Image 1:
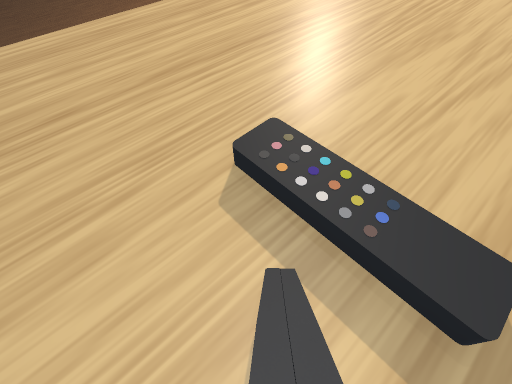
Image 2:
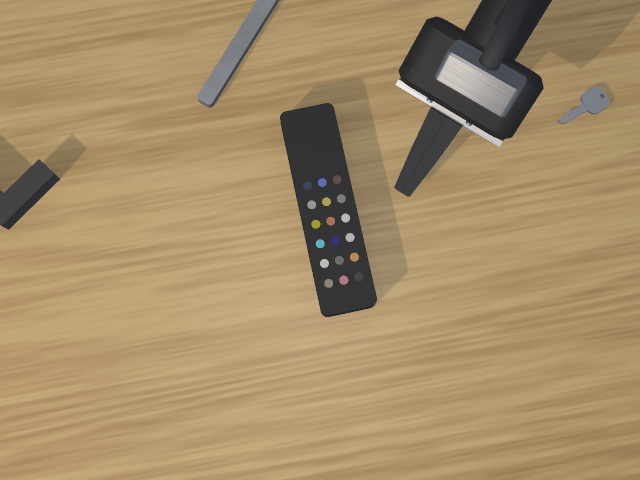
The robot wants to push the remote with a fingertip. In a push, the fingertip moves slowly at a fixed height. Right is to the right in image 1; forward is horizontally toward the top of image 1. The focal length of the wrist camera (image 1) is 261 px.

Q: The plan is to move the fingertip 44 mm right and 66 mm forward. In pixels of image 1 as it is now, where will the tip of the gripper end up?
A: (341, 173)

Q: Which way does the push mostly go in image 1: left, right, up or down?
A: up

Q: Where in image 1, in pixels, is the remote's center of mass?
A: (347, 205)

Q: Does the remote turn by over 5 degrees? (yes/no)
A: yes

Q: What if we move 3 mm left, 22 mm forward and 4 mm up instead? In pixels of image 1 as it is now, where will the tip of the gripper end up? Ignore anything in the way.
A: (273, 229)
